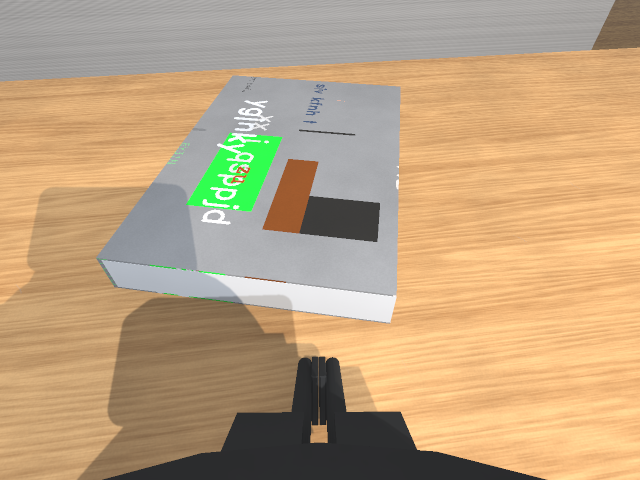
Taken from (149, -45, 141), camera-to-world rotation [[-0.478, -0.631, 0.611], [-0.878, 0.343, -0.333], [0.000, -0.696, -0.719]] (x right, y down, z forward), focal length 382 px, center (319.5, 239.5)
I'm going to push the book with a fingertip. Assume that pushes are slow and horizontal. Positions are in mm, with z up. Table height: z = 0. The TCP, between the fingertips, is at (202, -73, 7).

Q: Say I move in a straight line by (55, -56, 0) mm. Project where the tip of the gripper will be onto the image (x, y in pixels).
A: (365, 232)

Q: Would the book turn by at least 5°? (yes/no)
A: yes
